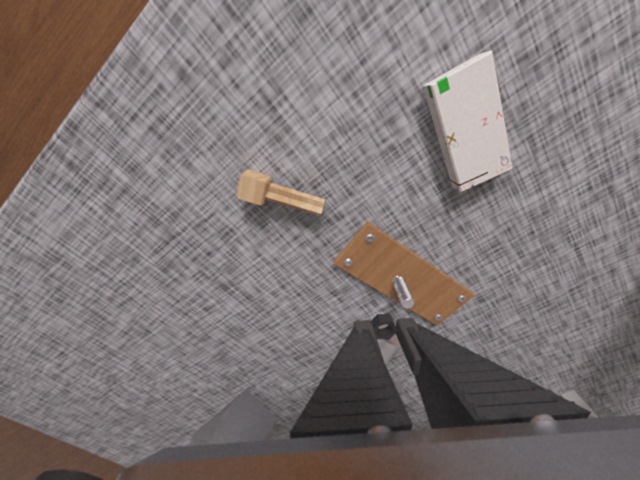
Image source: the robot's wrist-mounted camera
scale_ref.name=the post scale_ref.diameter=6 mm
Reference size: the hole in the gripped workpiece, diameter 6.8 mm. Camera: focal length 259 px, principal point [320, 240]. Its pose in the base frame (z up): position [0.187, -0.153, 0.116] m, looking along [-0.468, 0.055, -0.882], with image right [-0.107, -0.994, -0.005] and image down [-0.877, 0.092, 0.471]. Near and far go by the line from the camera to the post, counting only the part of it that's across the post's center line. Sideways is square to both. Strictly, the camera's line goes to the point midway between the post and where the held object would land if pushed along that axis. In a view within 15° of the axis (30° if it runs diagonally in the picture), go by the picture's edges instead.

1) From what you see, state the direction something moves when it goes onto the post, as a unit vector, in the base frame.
[0.00, 0.00, -1.00]
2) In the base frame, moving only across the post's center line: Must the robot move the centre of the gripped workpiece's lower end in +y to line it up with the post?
No
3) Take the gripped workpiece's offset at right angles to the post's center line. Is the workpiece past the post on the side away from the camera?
No
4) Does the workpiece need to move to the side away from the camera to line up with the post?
Yes
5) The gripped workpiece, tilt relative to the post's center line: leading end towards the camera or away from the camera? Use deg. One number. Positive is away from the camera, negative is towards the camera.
2
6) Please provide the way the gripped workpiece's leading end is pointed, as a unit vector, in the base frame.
[-0.06, 0.06, -1.00]
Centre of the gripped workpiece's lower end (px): [381, 322]
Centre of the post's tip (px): [408, 304]
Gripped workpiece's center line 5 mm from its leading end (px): [384, 330]
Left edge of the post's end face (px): [402, 305]
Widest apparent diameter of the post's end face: 12 px
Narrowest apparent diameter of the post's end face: 9 px
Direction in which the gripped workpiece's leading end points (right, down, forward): [-0.05, -0.41, 0.91]
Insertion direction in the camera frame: [0.01, -0.47, 0.88]
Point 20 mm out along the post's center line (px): [422, 337]
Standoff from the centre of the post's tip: 12 mm
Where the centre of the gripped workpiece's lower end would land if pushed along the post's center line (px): [376, 302]
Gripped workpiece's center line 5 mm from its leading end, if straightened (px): [384, 331]
